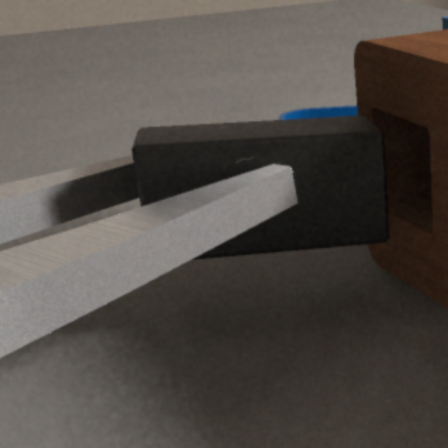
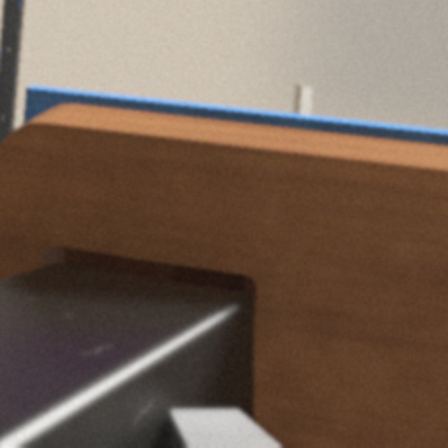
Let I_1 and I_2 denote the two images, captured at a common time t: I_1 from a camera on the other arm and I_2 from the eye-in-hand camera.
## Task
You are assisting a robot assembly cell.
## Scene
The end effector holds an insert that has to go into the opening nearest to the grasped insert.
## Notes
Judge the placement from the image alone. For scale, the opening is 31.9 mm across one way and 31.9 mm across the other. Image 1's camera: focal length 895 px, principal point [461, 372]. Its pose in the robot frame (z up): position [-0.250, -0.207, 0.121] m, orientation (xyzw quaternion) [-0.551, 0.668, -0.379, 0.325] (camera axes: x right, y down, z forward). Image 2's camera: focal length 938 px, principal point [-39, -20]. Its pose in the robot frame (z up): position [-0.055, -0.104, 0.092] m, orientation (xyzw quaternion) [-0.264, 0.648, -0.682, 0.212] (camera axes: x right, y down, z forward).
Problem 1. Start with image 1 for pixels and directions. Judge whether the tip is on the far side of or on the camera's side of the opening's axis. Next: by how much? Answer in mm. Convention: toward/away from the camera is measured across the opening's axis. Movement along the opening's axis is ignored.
1 mm to the camera's side
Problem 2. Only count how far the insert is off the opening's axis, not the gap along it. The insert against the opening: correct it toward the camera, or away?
away
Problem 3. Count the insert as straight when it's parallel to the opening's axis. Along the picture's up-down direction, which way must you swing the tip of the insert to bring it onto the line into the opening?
Upward
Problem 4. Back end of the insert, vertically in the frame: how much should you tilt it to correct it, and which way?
8°, down
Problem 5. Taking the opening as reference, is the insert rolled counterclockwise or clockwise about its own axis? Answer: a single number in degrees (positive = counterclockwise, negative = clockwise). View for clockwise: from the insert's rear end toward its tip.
5
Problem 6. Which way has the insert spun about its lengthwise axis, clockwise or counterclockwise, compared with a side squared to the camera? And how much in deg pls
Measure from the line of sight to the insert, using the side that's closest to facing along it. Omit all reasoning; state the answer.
12° clockwise
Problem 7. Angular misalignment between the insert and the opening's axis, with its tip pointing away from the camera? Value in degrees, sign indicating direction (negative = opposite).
-18
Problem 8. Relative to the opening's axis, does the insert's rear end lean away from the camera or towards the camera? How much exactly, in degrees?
18° away
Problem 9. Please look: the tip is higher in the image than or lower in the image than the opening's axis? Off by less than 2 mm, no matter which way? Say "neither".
neither
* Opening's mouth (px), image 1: [401, 170]
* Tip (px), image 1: [377, 177]
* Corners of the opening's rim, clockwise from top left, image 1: [371, 106], [429, 128], [433, 236], [378, 207]
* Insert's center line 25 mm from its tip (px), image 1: [291, 183]
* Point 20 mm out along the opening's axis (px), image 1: [343, 183]
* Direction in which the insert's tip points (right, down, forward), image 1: [0.96, -0.12, 0.23]
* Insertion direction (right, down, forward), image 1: [0.82, -0.30, 0.49]
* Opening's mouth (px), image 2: [139, 365]
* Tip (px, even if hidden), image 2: [144, 389]
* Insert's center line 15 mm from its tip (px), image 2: [98, 420]
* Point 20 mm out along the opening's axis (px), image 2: [129, 419]
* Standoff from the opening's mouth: 9 mm
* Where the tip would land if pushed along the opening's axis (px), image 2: [148, 366]
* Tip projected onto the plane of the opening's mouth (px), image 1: [404, 171]
